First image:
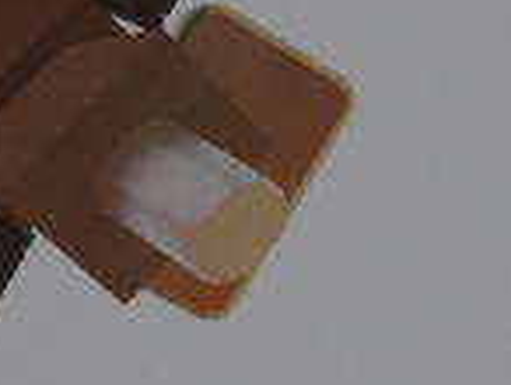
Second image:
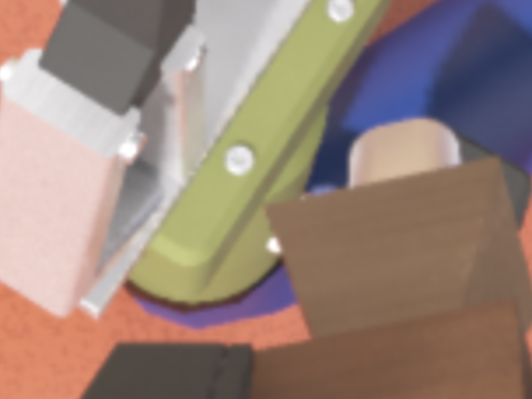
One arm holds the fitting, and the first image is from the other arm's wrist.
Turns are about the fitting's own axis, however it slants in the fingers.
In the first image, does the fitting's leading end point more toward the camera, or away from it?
Toward
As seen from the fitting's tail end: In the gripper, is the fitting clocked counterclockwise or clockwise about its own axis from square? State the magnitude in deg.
Counterclockwise, 14.5 degrees
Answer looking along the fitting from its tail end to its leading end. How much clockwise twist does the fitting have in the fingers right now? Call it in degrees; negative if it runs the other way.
-14.5
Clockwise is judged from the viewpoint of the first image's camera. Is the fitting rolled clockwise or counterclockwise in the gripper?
Clockwise
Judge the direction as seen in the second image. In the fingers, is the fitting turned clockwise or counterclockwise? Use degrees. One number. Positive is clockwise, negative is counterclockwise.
-14.5
